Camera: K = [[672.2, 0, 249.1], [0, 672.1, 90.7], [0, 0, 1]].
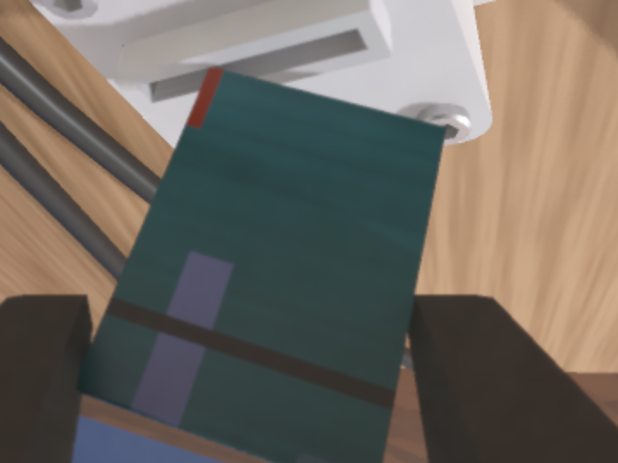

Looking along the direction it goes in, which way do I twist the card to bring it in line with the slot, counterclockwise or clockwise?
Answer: Twist it 26° counterclockwise.

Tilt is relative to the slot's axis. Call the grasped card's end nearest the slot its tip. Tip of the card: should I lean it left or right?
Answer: Left.

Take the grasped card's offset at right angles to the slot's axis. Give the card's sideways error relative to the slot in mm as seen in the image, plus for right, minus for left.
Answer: +8 mm

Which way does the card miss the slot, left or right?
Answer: right

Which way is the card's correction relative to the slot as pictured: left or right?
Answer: Left

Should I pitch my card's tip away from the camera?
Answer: Yes.
